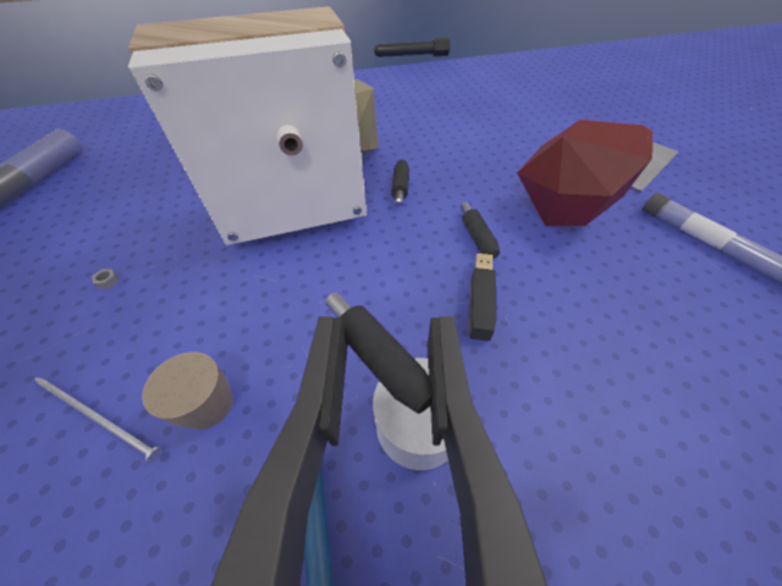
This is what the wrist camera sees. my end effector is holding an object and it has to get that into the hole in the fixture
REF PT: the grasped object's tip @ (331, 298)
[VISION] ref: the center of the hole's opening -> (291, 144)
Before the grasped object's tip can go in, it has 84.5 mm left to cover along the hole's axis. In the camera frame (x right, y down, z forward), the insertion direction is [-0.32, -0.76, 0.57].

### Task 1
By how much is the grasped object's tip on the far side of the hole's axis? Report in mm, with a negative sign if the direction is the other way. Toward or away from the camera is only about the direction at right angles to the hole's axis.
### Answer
+6.8
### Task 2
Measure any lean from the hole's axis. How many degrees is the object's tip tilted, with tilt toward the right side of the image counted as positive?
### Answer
-20.9°
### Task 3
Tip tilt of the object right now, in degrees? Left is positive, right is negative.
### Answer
+20.9°
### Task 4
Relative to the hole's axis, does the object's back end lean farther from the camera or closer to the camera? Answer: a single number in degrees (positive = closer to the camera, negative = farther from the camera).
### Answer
+0.7
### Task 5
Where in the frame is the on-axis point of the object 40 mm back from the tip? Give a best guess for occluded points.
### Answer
(414, 389)
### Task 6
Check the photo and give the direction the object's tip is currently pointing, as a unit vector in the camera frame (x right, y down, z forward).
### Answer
[-0.63, -0.61, 0.48]
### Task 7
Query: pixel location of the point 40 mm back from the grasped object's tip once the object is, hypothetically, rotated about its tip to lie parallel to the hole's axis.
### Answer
(364, 417)
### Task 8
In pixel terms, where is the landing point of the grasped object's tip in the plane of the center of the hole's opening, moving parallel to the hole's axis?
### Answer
(292, 159)
